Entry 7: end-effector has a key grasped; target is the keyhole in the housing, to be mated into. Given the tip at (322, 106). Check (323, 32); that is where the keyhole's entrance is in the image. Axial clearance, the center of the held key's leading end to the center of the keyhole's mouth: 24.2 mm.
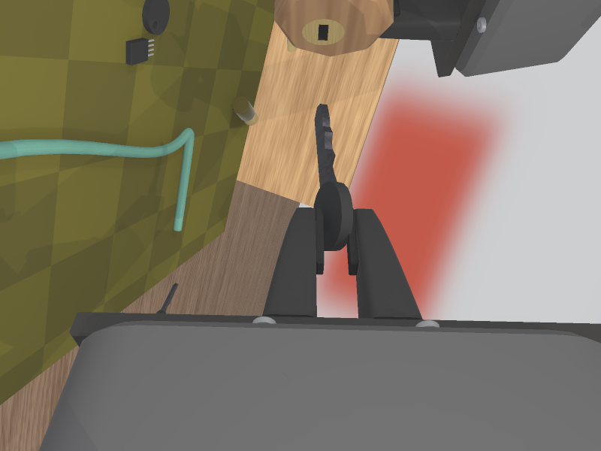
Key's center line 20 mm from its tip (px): (327, 164)
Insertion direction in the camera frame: [0.02, -0.98, 0.20]
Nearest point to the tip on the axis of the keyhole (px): (322, 101)
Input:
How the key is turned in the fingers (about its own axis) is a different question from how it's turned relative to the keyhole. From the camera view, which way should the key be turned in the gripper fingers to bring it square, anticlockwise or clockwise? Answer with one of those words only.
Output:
anticlockwise
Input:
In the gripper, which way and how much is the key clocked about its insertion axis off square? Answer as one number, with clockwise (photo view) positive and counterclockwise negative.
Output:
21°
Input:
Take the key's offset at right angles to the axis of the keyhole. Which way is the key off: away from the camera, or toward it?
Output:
away
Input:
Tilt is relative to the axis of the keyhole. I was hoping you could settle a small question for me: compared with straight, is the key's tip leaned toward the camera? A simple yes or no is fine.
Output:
No
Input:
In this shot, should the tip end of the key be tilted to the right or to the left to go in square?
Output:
It should be tilted to the right.
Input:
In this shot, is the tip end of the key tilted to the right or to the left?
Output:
It's tilted to the left.
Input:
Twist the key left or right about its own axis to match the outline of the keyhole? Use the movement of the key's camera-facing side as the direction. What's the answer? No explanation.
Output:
Left
